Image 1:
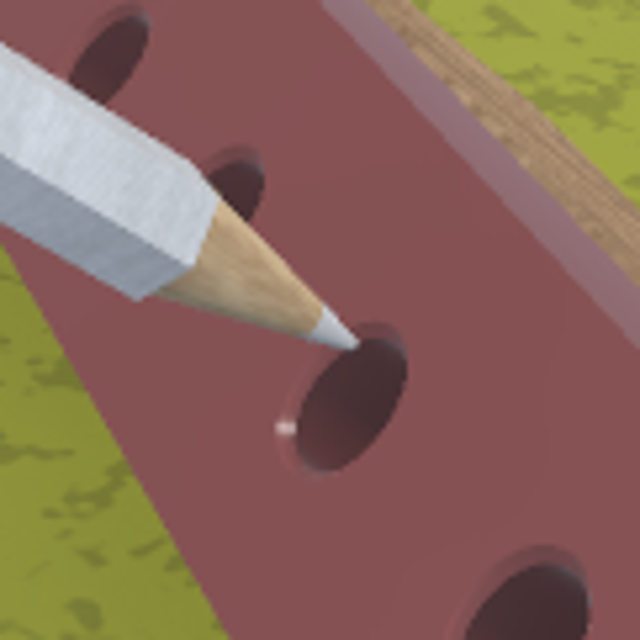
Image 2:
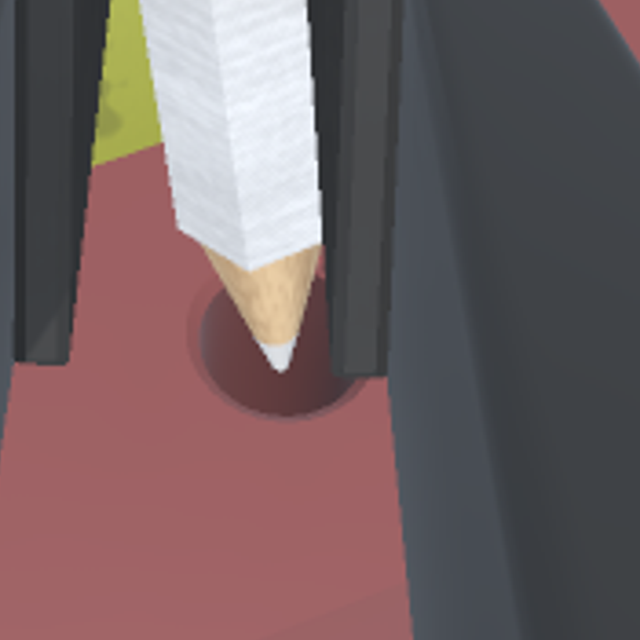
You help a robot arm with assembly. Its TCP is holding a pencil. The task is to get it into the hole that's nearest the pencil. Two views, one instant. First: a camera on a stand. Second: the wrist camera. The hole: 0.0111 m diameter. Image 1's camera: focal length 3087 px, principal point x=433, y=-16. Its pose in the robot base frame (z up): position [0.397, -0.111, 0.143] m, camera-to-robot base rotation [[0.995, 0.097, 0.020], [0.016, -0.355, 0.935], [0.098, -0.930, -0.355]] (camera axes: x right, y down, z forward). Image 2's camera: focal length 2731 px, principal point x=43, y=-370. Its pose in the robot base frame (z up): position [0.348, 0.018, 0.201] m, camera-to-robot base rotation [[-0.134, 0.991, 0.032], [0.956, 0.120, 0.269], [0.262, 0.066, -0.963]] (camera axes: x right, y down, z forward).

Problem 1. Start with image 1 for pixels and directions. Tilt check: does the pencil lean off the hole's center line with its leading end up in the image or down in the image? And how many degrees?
4 degrees up
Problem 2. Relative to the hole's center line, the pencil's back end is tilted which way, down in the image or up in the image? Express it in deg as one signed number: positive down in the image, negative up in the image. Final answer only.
4
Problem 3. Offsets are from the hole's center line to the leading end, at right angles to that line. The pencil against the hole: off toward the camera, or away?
toward the camera
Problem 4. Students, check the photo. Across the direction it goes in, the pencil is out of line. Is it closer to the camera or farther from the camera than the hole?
Closer
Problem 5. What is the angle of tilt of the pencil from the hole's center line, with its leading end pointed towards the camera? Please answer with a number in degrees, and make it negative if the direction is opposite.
-5
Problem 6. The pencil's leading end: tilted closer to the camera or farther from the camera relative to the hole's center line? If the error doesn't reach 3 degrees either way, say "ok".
Farther
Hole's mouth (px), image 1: x=342, y=398
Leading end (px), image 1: x=351, y=344
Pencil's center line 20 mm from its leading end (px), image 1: x=153, y=224
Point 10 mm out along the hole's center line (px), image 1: x=247, y=331
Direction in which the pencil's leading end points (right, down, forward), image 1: [0.65, 0.47, 0.59]
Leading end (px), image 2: x=280, y=363
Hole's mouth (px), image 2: x=282, y=333
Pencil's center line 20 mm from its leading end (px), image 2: x=256, y=185
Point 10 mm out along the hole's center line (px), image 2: x=288, y=251
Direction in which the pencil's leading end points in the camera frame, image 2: [0.13, 0.71, 0.69]
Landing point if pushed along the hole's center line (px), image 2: x=278, y=395
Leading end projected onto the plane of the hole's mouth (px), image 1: x=388, y=371
